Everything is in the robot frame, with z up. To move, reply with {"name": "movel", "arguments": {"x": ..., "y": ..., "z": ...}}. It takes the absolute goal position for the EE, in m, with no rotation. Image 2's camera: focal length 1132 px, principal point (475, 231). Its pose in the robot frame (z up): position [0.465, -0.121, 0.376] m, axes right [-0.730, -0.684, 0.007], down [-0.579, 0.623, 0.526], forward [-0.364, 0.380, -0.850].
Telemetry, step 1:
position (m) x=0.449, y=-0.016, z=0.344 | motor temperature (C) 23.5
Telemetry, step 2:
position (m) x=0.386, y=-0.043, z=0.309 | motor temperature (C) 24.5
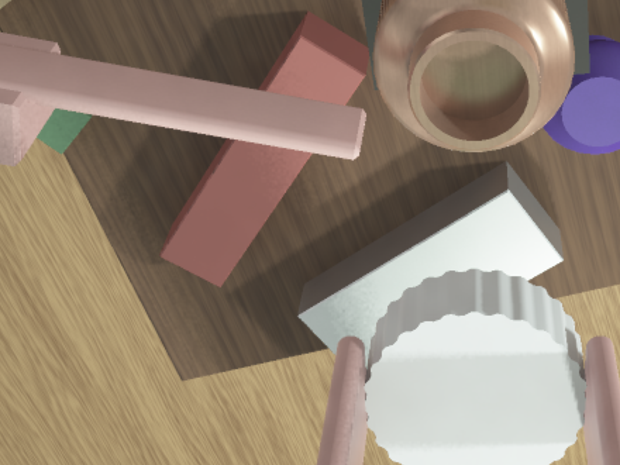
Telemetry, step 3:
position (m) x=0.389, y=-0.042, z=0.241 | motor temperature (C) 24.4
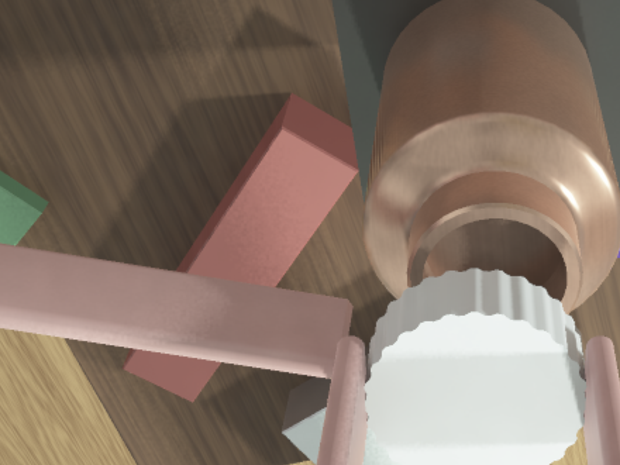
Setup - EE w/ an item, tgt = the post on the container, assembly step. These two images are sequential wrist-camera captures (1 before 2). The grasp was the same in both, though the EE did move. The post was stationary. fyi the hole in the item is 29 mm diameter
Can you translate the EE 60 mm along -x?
{"name": "movel", "arguments": {"x": 0.329, "y": -0.042, "z": 0.241}}
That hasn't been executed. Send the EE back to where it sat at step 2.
{"name": "movel", "arguments": {"x": 0.386, "y": -0.043, "z": 0.309}}
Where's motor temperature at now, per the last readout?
24.4 C
